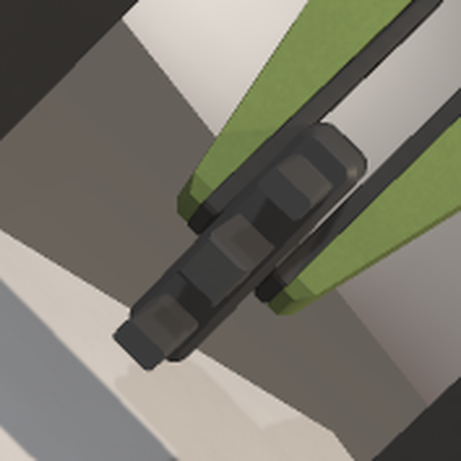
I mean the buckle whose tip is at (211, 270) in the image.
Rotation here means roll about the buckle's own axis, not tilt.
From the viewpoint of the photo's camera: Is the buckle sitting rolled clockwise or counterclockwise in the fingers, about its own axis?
Counterclockwise
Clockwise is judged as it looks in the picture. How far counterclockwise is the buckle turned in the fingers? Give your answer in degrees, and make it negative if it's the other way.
2
